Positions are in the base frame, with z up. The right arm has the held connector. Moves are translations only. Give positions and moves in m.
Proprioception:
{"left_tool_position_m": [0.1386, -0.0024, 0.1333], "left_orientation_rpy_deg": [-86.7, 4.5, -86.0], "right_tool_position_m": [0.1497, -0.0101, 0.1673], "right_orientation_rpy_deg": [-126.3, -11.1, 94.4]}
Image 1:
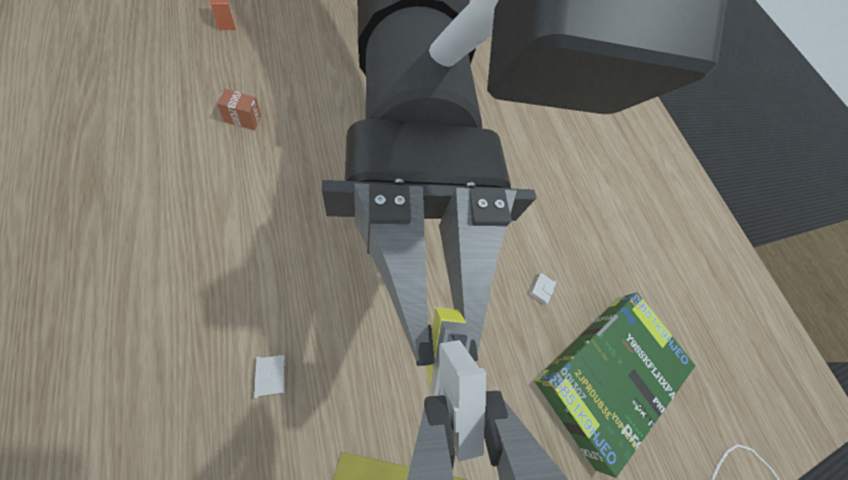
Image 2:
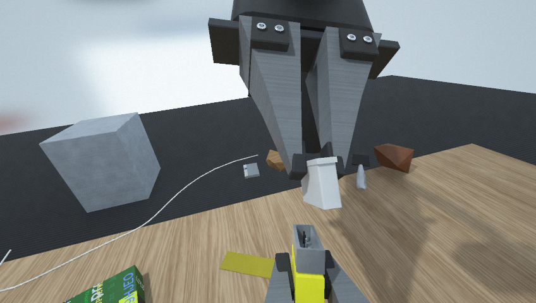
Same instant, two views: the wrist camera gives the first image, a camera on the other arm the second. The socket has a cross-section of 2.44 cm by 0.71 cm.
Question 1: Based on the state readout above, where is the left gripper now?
[0.1386, -0.0024, 0.1333]
